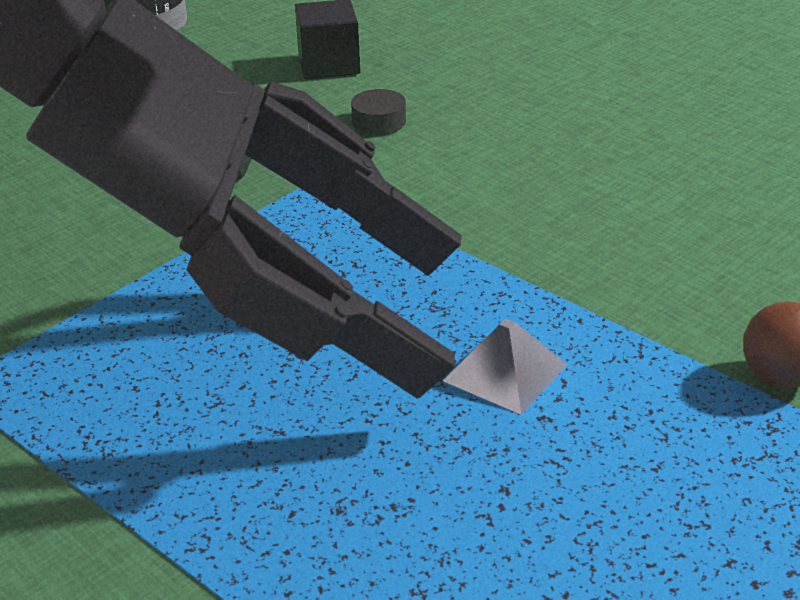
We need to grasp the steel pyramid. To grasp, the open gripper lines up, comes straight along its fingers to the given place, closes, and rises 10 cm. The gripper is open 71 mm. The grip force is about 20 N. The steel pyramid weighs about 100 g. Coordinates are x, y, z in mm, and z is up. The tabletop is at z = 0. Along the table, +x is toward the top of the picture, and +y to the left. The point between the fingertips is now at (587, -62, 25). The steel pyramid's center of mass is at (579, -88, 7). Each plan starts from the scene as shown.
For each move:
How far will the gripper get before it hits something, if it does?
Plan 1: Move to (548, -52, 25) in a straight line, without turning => All the way
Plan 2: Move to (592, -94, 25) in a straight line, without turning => All the way
